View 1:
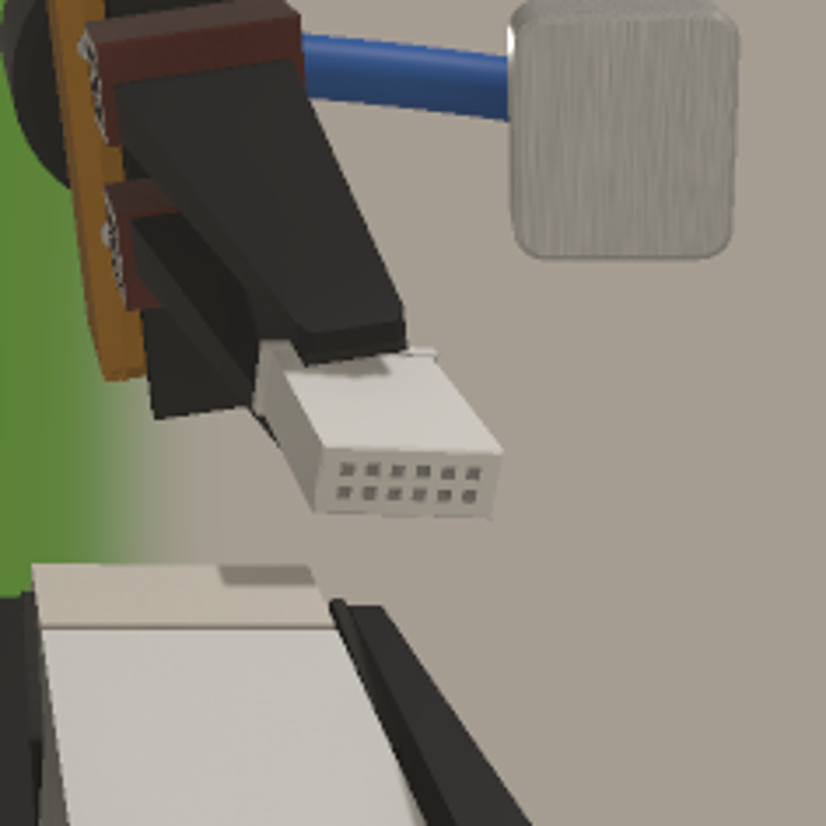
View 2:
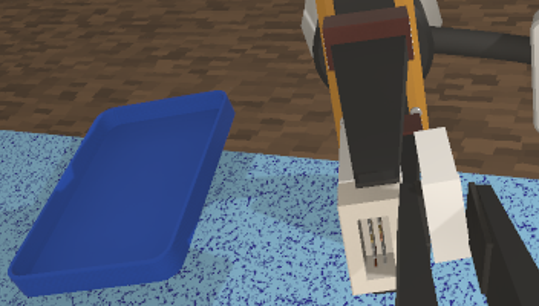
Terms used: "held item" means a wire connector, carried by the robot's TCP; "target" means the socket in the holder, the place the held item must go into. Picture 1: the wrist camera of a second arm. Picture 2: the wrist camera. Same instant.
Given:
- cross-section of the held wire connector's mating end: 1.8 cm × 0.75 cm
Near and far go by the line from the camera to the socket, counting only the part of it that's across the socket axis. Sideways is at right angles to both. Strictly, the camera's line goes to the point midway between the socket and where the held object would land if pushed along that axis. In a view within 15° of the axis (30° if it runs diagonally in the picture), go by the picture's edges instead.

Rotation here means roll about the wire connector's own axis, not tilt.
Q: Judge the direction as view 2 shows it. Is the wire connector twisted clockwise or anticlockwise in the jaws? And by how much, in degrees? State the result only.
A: anticlockwise, 11.9 degrees
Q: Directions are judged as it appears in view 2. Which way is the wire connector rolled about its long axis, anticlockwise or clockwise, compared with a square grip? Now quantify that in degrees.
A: anticlockwise, 11.9 degrees
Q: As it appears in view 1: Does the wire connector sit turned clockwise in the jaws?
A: yes
